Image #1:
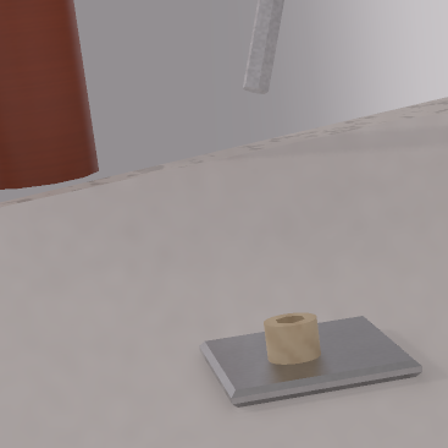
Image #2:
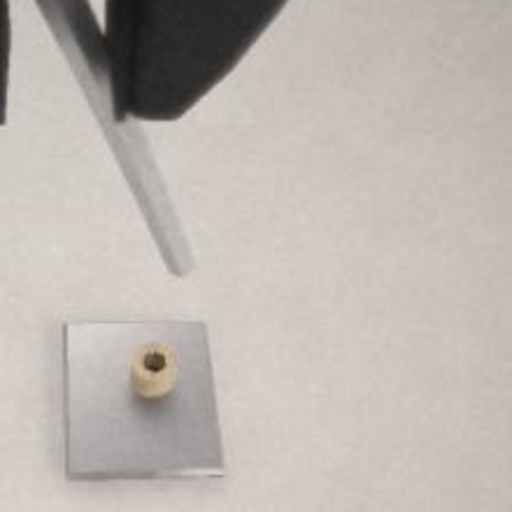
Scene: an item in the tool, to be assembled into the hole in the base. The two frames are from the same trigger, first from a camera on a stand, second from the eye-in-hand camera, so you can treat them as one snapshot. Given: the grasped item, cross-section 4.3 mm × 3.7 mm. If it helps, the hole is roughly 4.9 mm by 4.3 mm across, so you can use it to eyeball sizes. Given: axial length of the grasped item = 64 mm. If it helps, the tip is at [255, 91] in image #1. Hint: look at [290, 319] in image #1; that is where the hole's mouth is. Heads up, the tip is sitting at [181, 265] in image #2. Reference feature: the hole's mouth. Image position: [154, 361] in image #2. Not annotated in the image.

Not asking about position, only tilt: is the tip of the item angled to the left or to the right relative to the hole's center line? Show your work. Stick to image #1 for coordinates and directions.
Tip at [255, 91]
10 mm back along its center line: [266, 27]
If it were straight, that would be at [247, 25]
The difference has a component of 19.0 px to the right
At about 6.56 px/mm, that's 19.0 / 6.56 = 2.9 mm
Its back end leans asin(2.9 / 10) = 17° that way, so its tip points to the left
Answer: Left
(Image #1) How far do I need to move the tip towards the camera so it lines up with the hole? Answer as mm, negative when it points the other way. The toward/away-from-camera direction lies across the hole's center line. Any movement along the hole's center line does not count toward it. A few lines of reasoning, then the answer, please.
Image #1: tip at [255, 91], hole at [290, 319]
Image #2: tip at [181, 265], hole at [154, 361]
Let g be the gap along the axis, d the offset away from image #1's camera, and s the offset to the right in image #1
s ≈ -1.1 mm
In image #1 it looks 35.4 mm out along the axis: 0.97 g + 0.23 d = 35.4
In image #2 it looks 14.2 mm out along the axis: 0.53 g - 0.85 d - 0.06 s = 14.2
Solving: g = 35.2 mm, d = 5.3 mm
Answer: 5.3
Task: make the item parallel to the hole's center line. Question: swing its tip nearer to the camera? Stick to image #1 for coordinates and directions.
No
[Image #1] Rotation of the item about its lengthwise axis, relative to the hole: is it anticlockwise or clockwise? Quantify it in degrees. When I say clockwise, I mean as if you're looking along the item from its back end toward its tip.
0 degrees
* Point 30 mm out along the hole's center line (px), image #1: [266, 127]
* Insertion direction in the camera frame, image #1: [0.09, 0.96, 0.28]
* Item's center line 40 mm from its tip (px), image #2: [99, 78]
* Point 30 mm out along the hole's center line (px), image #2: [172, 259]
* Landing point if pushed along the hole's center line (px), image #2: [157, 387]
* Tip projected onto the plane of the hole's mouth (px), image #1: [282, 312]
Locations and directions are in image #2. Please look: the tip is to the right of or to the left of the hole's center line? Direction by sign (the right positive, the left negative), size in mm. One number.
1.5
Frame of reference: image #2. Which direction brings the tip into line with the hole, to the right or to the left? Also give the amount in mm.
Left, 1.5 mm
